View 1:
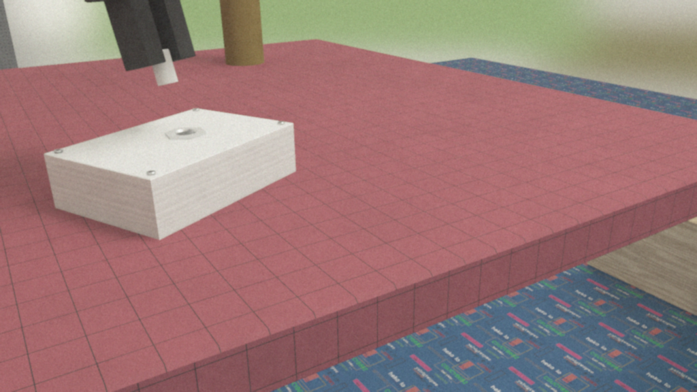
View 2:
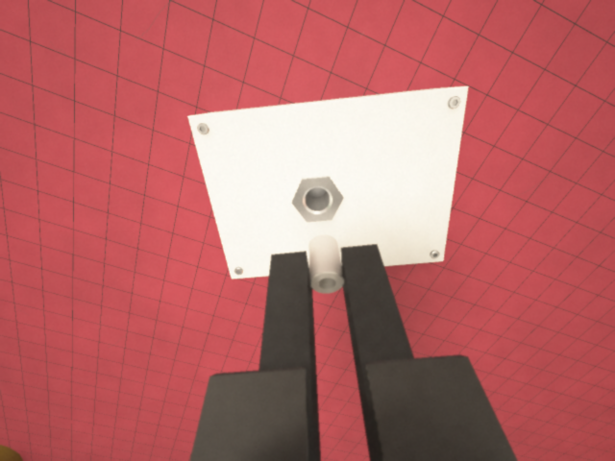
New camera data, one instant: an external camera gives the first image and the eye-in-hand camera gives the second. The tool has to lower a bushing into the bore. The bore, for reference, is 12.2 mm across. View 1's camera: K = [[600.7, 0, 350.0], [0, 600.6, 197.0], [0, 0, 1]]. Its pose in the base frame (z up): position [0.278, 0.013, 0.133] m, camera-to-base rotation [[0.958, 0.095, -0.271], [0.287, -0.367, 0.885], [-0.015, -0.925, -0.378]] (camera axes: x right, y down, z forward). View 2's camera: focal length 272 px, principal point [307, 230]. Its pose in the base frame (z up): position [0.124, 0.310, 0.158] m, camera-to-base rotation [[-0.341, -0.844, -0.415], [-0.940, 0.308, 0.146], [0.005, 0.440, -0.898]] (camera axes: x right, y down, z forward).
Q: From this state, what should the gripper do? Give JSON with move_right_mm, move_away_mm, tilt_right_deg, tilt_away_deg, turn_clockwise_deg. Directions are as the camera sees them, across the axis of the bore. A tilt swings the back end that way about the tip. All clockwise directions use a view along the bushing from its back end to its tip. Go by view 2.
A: {"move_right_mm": -0.2, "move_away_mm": -9.0, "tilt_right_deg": 0, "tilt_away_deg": -14, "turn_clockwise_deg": 0}
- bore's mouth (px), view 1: [185, 132]
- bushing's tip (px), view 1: [168, 83]
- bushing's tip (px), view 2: [323, 245]
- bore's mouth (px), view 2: [317, 200]
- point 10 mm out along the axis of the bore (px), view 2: [318, 208]
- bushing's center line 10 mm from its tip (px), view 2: [325, 264]
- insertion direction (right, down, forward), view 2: [-0.01, -0.44, 0.90]
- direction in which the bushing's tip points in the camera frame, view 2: [-0.03, -0.64, 0.76]
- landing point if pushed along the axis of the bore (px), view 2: [319, 217]
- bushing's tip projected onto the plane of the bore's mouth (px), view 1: [174, 130]

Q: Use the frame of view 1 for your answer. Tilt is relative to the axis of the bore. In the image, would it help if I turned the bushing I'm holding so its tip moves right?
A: No

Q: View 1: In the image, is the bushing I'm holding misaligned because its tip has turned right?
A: Yes
